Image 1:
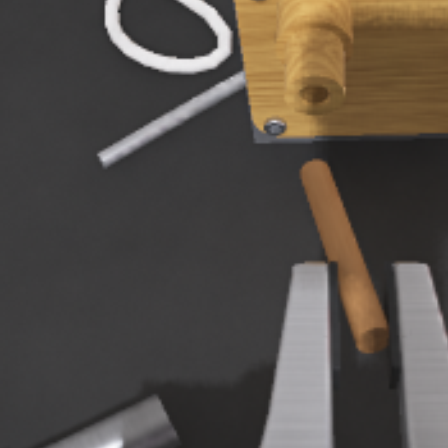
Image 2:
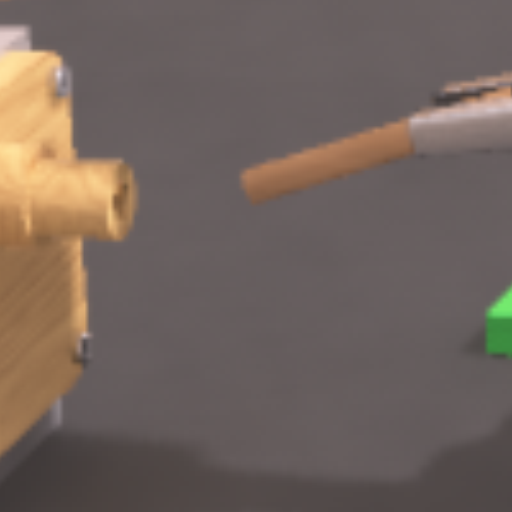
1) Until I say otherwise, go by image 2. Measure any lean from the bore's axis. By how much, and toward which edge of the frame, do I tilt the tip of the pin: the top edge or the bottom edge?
20.1° toward the top edge
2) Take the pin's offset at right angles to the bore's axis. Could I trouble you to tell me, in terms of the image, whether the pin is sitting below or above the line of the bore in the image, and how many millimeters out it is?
Above, 3 mm
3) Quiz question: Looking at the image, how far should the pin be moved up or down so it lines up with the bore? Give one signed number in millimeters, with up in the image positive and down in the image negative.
-3 mm
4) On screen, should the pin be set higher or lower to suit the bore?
lower
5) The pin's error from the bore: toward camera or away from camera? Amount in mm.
Toward camera, 1 mm.
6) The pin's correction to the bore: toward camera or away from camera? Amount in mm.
Away from camera, 1 mm.
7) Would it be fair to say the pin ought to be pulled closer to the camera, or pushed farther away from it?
pushed
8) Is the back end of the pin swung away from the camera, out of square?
Yes
